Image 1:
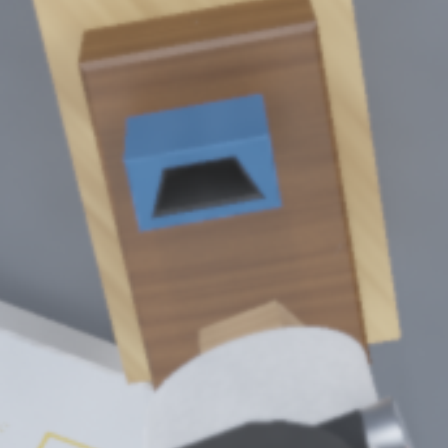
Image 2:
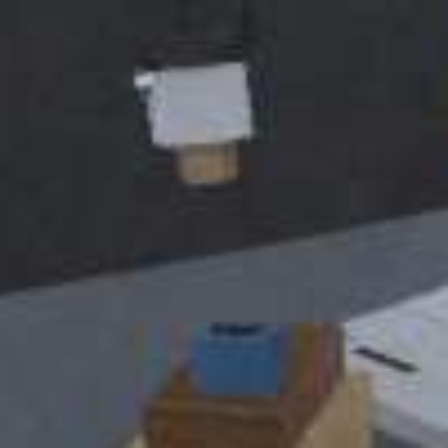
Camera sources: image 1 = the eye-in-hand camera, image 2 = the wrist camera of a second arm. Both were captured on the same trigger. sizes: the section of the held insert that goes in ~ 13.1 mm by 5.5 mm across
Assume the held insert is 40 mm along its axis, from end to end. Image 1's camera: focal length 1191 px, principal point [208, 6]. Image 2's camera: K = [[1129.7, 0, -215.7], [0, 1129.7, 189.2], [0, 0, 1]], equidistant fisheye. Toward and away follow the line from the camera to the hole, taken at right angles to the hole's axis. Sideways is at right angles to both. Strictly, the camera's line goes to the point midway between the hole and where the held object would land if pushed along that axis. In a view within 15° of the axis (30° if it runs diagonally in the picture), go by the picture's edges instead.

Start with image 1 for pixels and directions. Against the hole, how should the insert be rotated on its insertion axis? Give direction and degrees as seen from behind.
Clockwise 12.3°
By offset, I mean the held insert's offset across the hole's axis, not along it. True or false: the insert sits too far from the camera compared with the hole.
False
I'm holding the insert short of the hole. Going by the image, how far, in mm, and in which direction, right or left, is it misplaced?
4 mm, right
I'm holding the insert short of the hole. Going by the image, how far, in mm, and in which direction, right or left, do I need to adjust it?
4 mm, left
